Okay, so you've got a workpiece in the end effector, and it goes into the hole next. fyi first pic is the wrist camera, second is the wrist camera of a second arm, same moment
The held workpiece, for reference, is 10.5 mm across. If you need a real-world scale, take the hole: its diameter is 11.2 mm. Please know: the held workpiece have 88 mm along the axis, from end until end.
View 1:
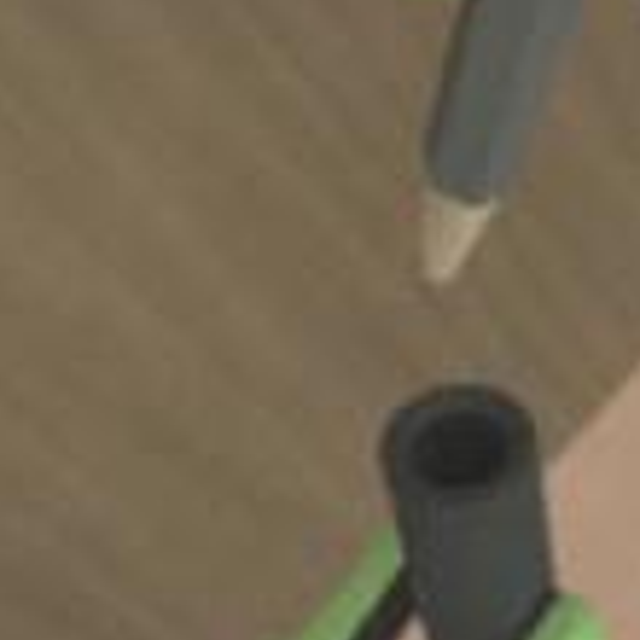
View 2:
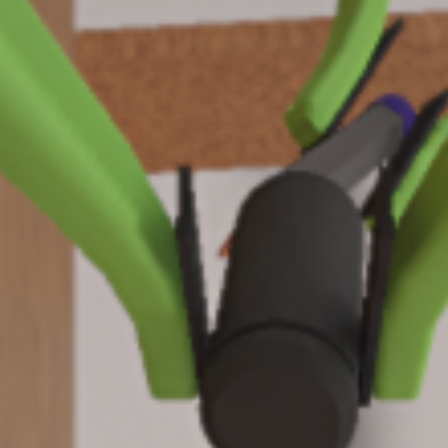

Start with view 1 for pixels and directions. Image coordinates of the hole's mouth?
(457, 443)
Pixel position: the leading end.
(428, 301)
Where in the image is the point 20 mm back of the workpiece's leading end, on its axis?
(460, 196)
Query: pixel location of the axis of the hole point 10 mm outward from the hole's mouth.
(446, 387)
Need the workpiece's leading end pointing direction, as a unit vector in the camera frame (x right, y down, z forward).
[-0.24, 0.50, 0.83]
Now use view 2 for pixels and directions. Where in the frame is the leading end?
(220, 255)
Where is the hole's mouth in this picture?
(299, 236)
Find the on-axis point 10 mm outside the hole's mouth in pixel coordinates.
(302, 204)
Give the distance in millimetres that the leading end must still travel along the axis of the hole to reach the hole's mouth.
8.8 mm
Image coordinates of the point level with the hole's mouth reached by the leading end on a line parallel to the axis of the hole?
(214, 283)
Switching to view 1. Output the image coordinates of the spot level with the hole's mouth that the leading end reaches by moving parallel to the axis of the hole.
(437, 351)
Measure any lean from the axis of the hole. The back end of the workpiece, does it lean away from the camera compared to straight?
No
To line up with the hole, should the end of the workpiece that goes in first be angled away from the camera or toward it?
toward
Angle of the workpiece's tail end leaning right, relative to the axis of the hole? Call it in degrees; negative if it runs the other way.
16
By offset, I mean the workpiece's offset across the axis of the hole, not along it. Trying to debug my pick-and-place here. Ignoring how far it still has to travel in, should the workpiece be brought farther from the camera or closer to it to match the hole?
Closer
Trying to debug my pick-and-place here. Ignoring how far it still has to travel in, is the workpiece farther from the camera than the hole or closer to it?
Farther
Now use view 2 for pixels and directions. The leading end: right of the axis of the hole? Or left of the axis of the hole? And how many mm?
10.6 mm left
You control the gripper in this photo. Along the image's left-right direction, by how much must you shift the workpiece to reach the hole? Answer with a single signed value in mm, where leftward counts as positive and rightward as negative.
-10.6 mm
